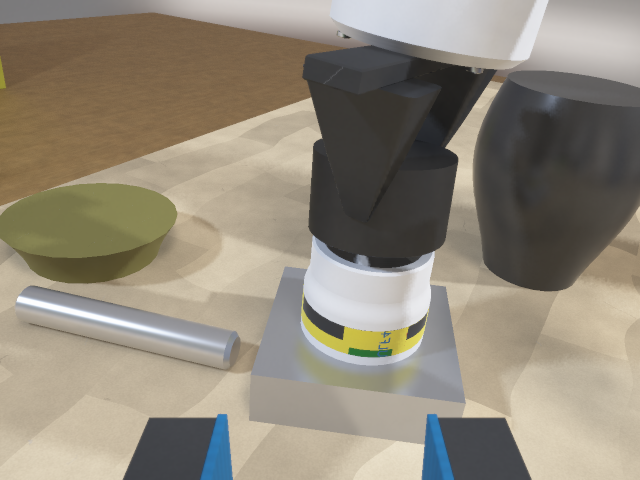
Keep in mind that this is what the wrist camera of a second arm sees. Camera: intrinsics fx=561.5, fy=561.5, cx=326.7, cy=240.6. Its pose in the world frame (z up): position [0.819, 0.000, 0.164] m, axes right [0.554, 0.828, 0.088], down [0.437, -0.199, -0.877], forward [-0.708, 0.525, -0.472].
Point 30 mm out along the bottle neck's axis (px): (384, 169)
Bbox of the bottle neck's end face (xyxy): [315, 215, 432, 272]
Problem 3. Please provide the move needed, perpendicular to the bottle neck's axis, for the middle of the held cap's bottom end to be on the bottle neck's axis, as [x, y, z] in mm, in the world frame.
[-1.3, 0.7, 0.0]
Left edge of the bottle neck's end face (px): (315, 233)
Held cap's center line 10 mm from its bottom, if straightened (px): (379, 205)
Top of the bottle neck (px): (373, 241)
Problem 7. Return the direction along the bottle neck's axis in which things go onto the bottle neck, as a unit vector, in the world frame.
[0.00, 0.00, -1.00]
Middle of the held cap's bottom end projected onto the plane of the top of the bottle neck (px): (374, 243)
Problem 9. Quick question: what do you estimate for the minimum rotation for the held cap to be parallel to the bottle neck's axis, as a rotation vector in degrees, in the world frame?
[2, 5, 0]
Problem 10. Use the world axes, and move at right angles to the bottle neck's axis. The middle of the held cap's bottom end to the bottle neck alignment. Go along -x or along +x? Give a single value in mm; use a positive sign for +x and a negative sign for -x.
-1
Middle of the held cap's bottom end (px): (376, 229)
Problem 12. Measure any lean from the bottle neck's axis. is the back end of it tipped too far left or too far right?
left
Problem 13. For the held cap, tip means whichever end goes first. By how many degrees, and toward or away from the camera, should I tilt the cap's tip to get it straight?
5 degrees, away from the camera.
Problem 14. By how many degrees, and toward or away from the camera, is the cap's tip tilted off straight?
5 degrees, toward the camera.
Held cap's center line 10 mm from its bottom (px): (379, 205)
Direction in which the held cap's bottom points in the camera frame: [-0.07, 0.92, 0.39]
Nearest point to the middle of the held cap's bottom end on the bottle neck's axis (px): (375, 228)
